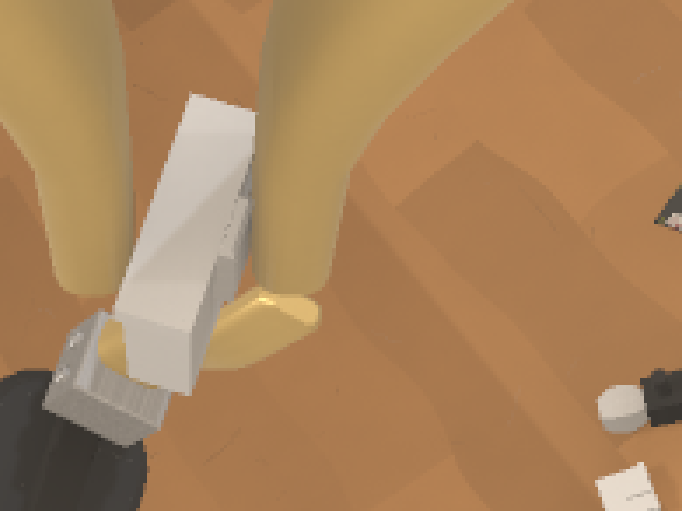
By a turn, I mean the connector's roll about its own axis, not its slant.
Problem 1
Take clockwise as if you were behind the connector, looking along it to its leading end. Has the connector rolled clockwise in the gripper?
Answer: Yes

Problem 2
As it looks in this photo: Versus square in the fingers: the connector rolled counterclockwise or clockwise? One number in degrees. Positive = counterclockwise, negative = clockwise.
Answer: -18
